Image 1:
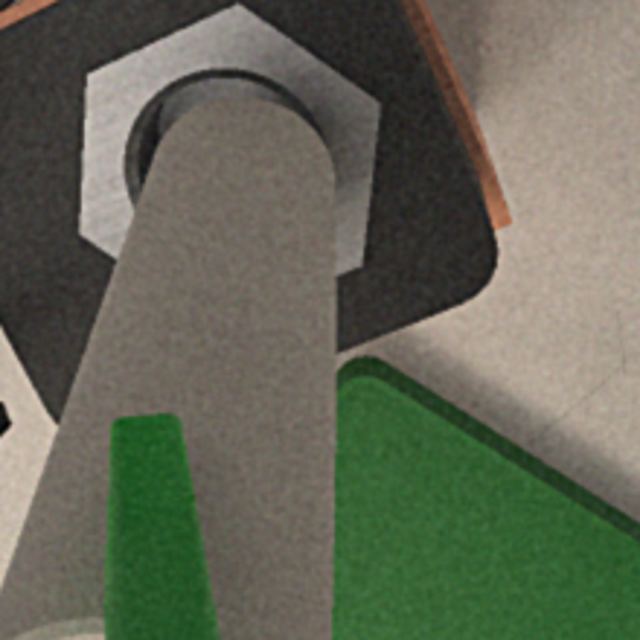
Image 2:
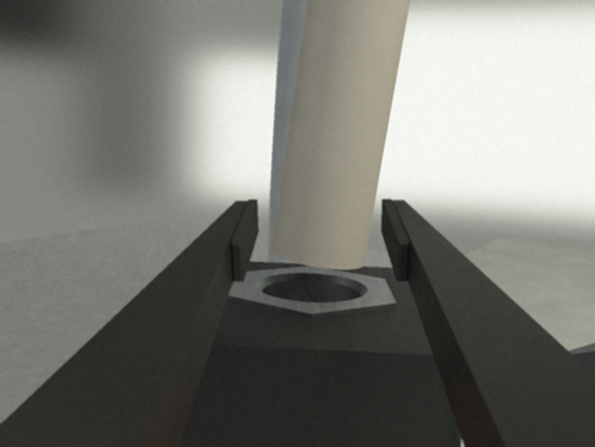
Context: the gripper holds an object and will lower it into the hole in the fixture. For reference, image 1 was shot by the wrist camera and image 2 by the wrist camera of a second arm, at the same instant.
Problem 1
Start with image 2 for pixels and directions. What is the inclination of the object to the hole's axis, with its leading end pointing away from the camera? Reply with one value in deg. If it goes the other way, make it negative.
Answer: 1

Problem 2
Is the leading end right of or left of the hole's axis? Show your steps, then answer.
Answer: Leading end at (317, 256), hole at (311, 286)
Gap along the axis ≈ 8.9 mm
Pushed straight in, it lands at (316, 283)
Its miss has a component of 4.3 px right
Scale that way ≈ 3.21 px/mm
Offset = 4.3 / 3.21 = 1.3 mm
Answer: Right

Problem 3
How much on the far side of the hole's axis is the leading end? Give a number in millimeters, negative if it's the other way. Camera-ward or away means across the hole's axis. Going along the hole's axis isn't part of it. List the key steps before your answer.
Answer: Image 2: leading end at (317, 256), hole at (311, 286)
Image 1: leading end at (242, 185), hole at (225, 170)
Let g be the gap along the axis, d the offset away from image 2's camera, and s the offset to the right in image 2
s ≈ 1.4 mm
In image 2 it looks 9.5 mm out along the axis: 0.97 g + 0.26 d = 9.5
In image 1 it looks 1.1 mm out along the axis: 0.29 g - 0.7 d + 0.66 s = 1.1
Solving: g = 8.9 mm, d = 3.4 mm
Answer: 3.4

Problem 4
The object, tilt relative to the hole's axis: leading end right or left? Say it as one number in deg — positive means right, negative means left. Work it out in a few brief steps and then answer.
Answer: Leading end at (317, 256)
50 mm back along its center line: (343, 94)
If it were straight, that would be at (324, 92)
The difference has a component of 18.7 px right
At about 3.35 px/mm, that's 18.7 / 3.35 = 5.6 mm
Its tail end leans asin(5.6 / 50) = 6° that way, so its leading end points left
Answer: -6
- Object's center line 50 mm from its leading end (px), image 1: (216, 338)
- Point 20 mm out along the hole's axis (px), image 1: (211, 205)
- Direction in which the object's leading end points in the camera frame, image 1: [0.15, -0.39, 0.91]
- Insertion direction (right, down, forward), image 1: [0.19, -0.29, 0.94]
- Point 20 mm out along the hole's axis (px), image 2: (314, 222)
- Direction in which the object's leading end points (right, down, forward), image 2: [-0.15, 0.97, 0.17]
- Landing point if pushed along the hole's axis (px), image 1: (247, 170)

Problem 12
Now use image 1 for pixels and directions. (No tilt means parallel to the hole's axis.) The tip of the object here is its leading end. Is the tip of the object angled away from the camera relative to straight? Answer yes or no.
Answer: no

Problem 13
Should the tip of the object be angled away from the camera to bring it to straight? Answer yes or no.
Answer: yes

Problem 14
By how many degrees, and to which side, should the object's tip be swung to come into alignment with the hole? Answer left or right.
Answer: 4 degrees, right

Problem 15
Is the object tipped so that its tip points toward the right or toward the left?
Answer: Its tip points toward the left.
